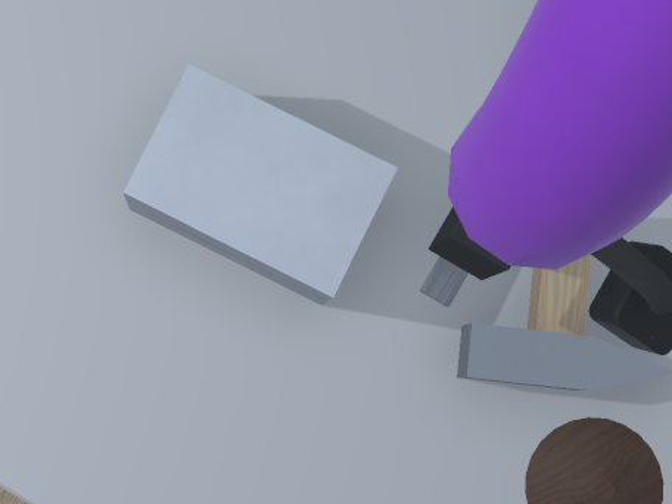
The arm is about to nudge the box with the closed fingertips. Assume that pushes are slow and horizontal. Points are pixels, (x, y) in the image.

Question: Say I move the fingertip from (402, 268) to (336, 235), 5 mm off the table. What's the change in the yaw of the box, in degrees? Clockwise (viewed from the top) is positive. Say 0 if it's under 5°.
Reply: 0
